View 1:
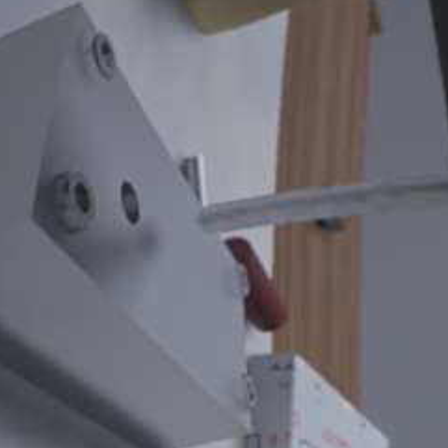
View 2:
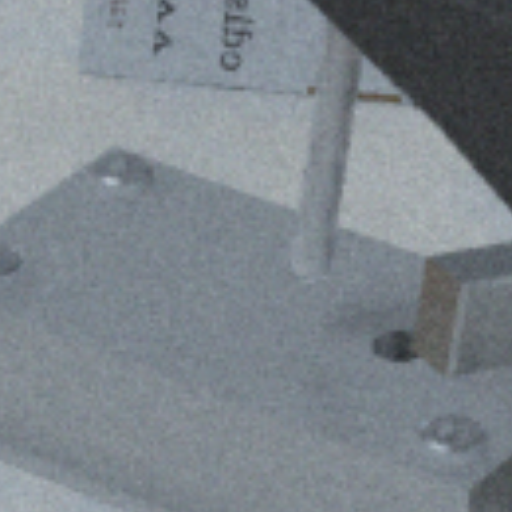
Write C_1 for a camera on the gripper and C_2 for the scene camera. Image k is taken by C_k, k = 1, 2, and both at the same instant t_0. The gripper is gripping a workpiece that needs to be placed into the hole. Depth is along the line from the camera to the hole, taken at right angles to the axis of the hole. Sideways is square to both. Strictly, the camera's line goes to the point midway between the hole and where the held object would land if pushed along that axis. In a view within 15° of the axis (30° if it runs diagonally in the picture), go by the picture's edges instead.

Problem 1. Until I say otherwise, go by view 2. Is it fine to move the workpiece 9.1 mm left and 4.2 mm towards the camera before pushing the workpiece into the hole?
Not yet. That move goes the wrong way. Swing the workpiece's tail end 8° left and 5° towards the camera, pivoting on its leading end. Move the workpiece 9.1 mm right and 4.2 mm towards the camera. Then slide it straight in.

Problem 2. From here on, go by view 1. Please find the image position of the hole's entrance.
(130, 202)

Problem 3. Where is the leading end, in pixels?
(196, 222)

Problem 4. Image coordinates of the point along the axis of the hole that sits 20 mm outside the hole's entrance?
(288, 158)

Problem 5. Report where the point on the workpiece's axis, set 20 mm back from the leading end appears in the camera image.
(342, 200)

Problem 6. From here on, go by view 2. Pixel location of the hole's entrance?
(400, 346)

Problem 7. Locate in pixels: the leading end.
(308, 281)

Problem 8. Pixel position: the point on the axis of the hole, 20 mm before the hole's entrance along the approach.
(399, 173)

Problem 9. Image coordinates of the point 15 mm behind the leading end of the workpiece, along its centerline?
(328, 145)

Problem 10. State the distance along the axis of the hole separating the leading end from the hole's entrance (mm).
5.2

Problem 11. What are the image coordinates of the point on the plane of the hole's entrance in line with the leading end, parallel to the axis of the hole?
(309, 324)

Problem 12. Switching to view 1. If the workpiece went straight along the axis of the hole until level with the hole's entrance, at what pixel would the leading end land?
(161, 232)
